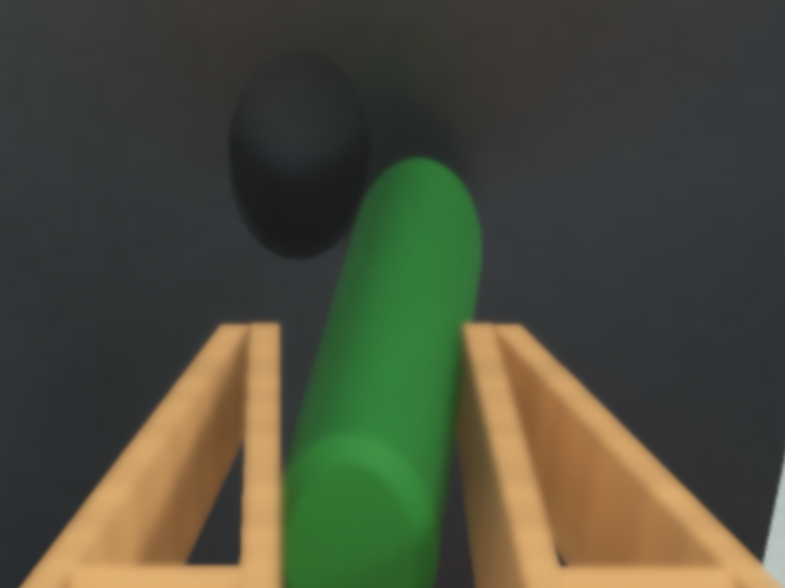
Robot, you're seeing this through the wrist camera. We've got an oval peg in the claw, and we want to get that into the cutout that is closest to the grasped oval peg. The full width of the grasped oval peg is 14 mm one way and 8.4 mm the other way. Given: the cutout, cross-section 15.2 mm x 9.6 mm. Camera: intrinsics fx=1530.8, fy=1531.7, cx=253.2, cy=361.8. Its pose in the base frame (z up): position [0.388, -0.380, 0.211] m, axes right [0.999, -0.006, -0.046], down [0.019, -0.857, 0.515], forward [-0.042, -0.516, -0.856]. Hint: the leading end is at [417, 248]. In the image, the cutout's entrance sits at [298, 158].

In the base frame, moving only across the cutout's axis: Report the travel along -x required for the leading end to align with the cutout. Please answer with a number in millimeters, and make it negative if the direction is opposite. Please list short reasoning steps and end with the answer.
Move right ≈ -7.7 mm, along [1.00, 0.06, 0.00]
Move farther from the camera ≈ -4.7 mm, along [0.06, -1.00, 0.00]
x: -7.7 × 1.0 + -4.7 × 0.06 = -8.0 mm
Answer: +8.0
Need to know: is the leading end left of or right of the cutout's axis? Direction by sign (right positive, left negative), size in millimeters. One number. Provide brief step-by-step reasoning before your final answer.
Leading end at [417, 248], cutout at [298, 158]
Gap along the axis ≈ 4.6 mm
Pushed straight in, it lands at [414, 217]
Its miss has a component of 114.2 px right
Scale that way ≈ 14.85 px/mm
Offset = 114.2 / 14.85 = 7.7 mm
Answer: +7.7
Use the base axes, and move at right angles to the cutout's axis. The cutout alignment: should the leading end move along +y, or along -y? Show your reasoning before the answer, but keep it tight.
Move right ≈ -7.7 mm, along [1.00, 0.06, 0.00]
Move farther from the camera ≈ -4.7 mm, along [0.06, -1.00, 0.00]
y: -7.7 × 0.06 + -4.7 × -1.0 = 4.2 mm
Answer: +y
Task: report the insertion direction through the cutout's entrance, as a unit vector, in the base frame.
[0.00, 0.00, -1.00]
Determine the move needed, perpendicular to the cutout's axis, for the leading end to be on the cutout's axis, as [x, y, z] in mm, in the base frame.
[-7.9, 4.2, 0.0]
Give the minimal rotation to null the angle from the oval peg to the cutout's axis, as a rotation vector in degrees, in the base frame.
[-3, 9, 0]
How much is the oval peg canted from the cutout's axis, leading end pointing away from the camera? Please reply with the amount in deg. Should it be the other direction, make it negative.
-2
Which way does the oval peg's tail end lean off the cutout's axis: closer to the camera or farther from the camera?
farther
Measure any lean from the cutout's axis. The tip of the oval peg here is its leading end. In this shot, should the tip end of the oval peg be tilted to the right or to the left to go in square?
It should be tilted to the left.
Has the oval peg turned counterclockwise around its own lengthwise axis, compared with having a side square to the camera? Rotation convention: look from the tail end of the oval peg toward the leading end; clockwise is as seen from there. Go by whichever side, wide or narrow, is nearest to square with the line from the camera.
yes
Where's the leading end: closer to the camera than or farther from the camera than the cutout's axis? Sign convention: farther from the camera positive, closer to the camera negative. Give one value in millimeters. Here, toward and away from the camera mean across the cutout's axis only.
+4.7
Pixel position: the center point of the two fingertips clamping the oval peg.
[368, 374]
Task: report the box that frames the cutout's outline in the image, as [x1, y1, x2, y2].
[227, 50, 370, 258]
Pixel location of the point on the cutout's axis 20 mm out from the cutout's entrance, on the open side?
[291, 302]
